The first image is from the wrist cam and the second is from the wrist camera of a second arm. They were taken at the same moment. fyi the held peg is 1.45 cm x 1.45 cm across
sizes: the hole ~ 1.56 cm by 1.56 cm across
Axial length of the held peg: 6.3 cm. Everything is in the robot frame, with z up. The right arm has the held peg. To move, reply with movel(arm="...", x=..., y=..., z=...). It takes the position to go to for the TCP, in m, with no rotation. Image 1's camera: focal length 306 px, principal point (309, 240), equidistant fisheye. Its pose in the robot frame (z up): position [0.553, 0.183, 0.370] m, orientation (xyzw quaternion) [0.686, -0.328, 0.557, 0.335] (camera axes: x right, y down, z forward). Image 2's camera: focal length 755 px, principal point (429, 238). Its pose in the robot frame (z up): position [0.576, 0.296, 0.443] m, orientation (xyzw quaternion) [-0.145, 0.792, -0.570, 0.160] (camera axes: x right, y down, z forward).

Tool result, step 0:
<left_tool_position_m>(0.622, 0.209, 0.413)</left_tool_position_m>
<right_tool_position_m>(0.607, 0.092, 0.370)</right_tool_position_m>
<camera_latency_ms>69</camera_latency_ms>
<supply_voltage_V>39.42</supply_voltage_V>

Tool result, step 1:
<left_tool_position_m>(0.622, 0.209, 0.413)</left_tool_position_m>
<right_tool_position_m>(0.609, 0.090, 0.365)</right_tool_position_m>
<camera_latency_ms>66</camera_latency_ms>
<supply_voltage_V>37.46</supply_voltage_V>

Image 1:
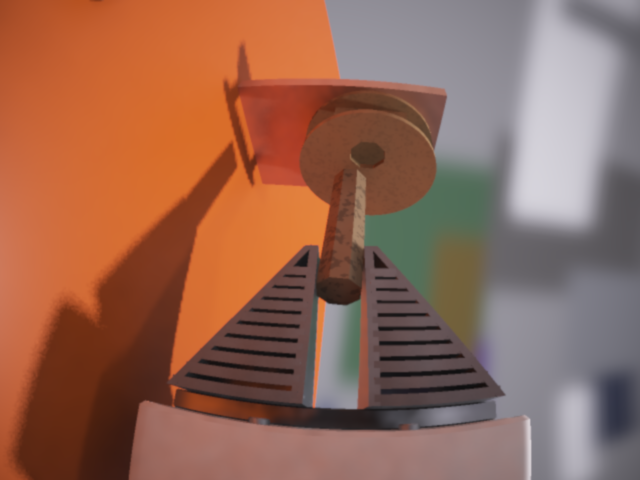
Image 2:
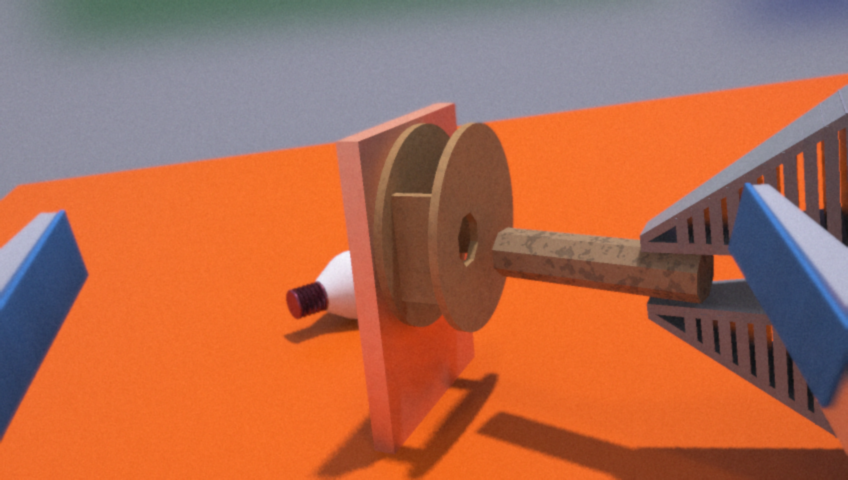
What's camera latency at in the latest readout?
66 ms
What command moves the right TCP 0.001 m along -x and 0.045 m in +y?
movel(arm="right", x=0.608, y=0.135, z=0.365)
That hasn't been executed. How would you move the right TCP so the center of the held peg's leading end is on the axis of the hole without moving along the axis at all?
movel(arm="right", x=0.609, y=0.101, z=0.372)
